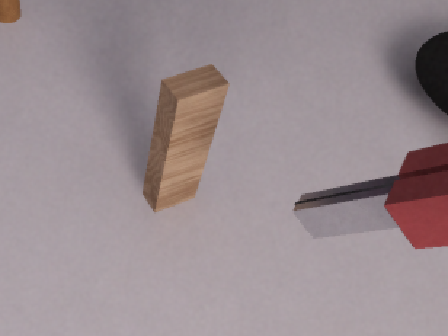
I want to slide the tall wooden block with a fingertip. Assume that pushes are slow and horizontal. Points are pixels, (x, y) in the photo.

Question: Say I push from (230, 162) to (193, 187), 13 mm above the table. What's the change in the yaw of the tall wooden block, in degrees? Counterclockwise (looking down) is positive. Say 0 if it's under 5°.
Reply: -16
